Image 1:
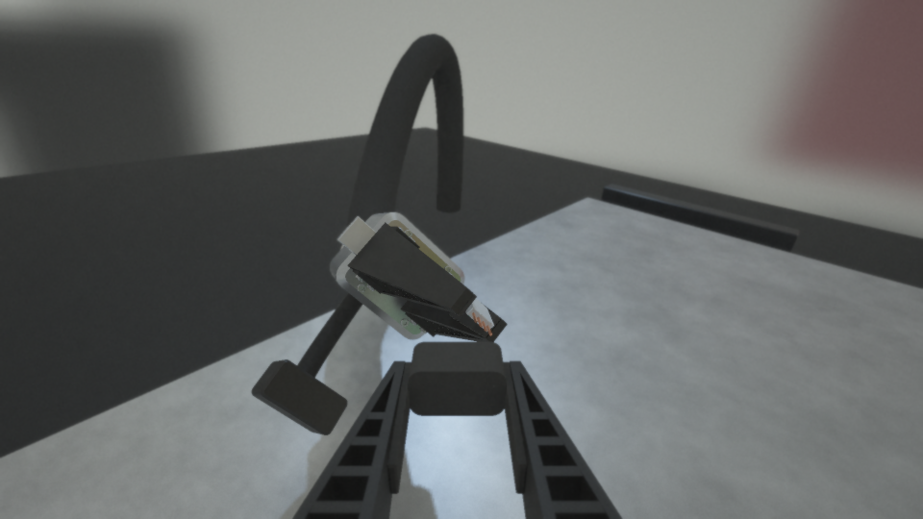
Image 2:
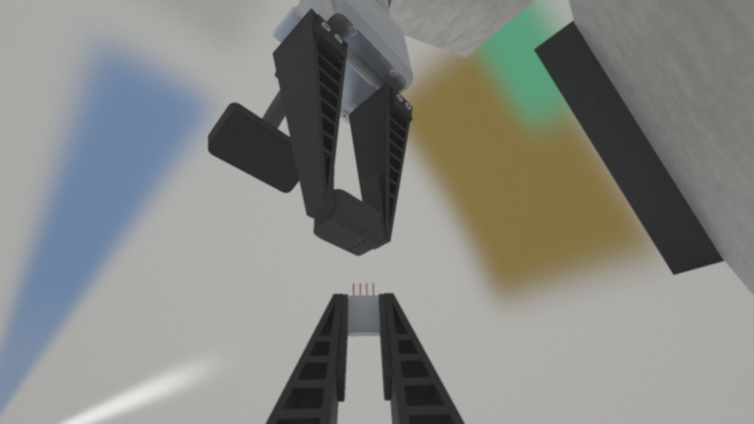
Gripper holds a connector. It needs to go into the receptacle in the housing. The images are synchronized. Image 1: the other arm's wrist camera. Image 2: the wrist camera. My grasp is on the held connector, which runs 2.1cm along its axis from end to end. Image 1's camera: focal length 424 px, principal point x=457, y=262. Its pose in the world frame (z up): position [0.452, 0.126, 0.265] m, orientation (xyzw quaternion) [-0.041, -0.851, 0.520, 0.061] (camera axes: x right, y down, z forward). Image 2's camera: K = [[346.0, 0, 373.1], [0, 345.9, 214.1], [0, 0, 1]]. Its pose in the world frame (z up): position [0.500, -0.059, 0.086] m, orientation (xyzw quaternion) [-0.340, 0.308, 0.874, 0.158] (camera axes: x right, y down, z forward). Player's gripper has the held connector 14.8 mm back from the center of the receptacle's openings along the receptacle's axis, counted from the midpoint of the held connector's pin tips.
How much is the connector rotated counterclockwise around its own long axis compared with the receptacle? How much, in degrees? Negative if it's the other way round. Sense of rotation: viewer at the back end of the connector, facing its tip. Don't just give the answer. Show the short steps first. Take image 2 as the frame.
Across its tip, its midline runs from x=352, y=283 to x=374, y=283
Matched to the receptacle, that would run from x=355, y=287 to x=371, y=279
So it's rolled about 44° clockwise
So: -44
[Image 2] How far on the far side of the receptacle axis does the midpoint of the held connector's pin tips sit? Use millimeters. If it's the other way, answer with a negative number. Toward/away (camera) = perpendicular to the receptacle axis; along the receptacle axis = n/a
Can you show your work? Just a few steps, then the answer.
Image 2: tip at x=363, y=283, receptacle at x=357, y=245
Image 1: tip at x=483, y=328, receptacle at x=471, y=358
Let g be the gap along the axis, d the offset away from image 2's camera, and s the offset to the right in image 2
s ≈ 1.9 mm
In image 2 it looks 14.9 mm out along the axis: 0.85 g + 0.52 d = 14.9
In image 1 it looks 4.6 mm across the axis (right is positive): 0.76 d + 0.65 s = 4.6
Solving: g = 14.8 mm, d = 4.4 mm
So: 4.4
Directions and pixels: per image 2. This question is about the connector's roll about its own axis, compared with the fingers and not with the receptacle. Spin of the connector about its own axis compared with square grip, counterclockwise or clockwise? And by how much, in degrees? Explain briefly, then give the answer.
Across its tip, its midline runs from x=352, y=283 to x=374, y=283
Square in the fingers, that would run from x=352, y=283 to x=374, y=283
So it's rolled about 0°
So: 0 degrees
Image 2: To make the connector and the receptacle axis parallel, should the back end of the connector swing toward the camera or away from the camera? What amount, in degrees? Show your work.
If it were straight, the connector would be seen about 65° from end-on
It's seen about 57° from end-on
Its back end leans 65 - 57 = 8° toward the camera, so its tip points away from the camera
So: 8 degrees away
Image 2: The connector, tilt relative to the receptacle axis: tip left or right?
Right
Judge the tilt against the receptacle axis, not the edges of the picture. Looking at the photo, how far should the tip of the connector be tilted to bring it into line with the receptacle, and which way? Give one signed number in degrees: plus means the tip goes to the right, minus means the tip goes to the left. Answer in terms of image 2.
-2°
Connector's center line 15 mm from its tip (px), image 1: x=476, y=308
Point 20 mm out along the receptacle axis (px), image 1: x=470, y=324
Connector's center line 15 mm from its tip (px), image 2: x=363, y=319
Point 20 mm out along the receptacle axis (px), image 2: x=358, y=291
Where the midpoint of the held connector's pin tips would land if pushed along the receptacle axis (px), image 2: x=362, y=250
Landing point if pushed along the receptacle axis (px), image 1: x=486, y=354
